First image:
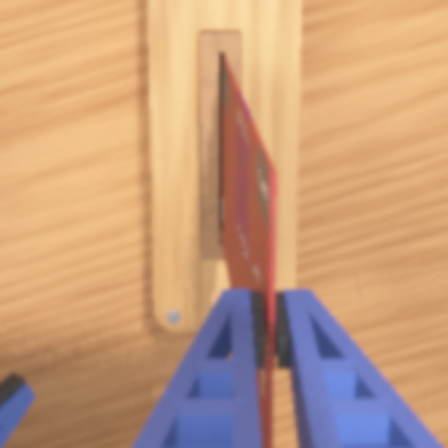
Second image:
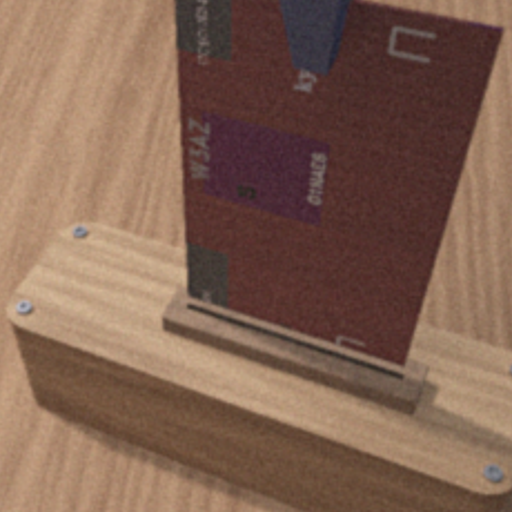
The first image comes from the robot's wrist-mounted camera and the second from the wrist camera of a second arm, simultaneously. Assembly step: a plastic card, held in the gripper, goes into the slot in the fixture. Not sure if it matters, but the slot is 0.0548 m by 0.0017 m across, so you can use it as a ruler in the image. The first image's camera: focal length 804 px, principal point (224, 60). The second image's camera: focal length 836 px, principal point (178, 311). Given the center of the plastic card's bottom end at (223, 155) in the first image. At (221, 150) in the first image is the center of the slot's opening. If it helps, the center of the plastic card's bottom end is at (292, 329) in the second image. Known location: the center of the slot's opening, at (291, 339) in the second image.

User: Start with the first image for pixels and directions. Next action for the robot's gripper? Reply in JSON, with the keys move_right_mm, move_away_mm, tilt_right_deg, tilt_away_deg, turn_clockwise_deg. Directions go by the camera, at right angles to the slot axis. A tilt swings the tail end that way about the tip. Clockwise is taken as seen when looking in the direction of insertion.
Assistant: {"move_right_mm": -0.2, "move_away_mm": 0.0, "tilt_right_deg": 0, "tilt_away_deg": 0, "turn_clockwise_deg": 0}
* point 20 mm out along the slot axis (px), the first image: (229, 177)
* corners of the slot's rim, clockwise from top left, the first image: (218, 53), (225, 53), (224, 242), (218, 242)
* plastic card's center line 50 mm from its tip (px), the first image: (245, 236)
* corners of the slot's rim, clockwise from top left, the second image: (190, 303), (401, 373), (399, 378), (188, 308)
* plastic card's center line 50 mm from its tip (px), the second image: (310, 168)
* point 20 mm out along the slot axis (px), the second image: (297, 285)
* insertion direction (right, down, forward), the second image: [0.04, 0.63, 0.77]
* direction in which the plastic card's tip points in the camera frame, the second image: [0.04, 0.63, 0.78]
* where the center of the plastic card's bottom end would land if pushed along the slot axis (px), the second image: (291, 339)
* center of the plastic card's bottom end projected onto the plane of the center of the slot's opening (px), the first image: (222, 150)
